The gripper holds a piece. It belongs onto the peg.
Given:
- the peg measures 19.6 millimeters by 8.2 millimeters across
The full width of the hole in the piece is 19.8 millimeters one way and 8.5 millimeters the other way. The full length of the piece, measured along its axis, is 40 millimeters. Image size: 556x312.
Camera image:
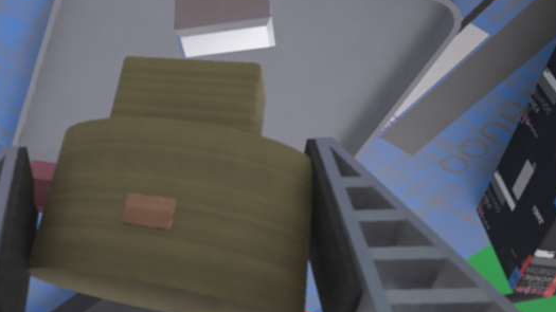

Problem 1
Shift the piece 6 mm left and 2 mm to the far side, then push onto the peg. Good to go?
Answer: No. That move goes the wrong way. Swing the piece's back end 9 deg right and 12 deg to the near side, pivoting on its leading end. Turn it 2 deg counterclockwise, as seen from its back end. Move the piece 6 mm right and 2 mm to the far side. Then slide it straight on.
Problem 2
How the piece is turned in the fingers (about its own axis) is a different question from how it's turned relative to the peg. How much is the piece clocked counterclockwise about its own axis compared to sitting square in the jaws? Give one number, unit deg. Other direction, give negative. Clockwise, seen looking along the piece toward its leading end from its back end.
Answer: 12
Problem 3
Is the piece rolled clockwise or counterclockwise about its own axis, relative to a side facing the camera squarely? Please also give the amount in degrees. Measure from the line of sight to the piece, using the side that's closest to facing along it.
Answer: counterclockwise, 14 deg
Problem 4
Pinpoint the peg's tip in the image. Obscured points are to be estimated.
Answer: (224, 42)
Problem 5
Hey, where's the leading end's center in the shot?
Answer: (196, 77)
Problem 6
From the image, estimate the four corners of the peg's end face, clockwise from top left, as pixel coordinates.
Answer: (180, 37), (266, 26), (269, 46), (186, 57)
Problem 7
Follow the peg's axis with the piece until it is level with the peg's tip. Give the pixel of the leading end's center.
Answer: (196, 37)
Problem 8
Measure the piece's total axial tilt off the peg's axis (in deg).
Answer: 15 deg
